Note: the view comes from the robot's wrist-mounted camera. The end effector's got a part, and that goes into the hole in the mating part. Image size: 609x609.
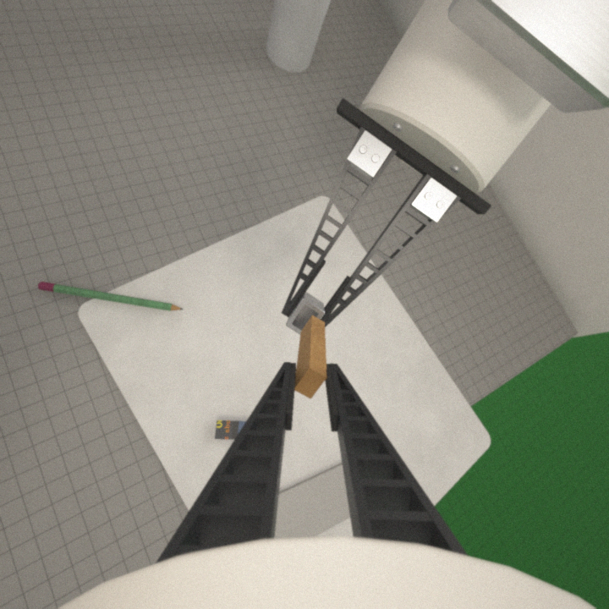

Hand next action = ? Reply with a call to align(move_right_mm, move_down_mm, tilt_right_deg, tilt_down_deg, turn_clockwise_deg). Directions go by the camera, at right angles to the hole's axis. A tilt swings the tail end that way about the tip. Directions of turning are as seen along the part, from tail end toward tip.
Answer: align(-4.5, -4.7, 0, -9, 2)
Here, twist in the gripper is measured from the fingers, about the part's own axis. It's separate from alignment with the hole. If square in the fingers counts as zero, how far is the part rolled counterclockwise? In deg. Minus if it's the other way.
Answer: -30
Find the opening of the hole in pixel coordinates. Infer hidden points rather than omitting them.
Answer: (305, 318)
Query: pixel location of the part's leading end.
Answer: (312, 327)
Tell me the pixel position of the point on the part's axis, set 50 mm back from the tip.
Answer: (310, 373)
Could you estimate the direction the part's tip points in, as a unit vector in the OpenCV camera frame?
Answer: [0.04, -0.35, 0.93]
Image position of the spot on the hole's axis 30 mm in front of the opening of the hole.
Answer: (303, 333)
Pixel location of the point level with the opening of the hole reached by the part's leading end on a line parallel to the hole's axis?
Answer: (312, 326)
